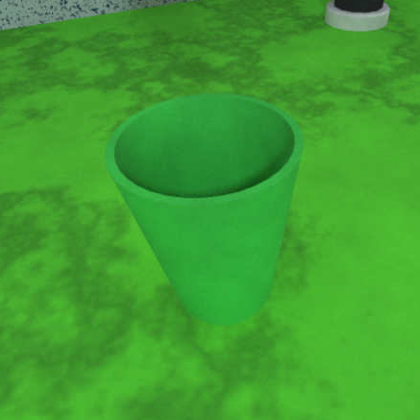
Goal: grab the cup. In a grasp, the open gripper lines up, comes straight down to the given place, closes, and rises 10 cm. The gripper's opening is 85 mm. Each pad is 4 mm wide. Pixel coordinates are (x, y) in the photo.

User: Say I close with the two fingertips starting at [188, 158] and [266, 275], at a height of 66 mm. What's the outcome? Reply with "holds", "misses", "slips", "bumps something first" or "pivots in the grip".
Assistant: bumps something first
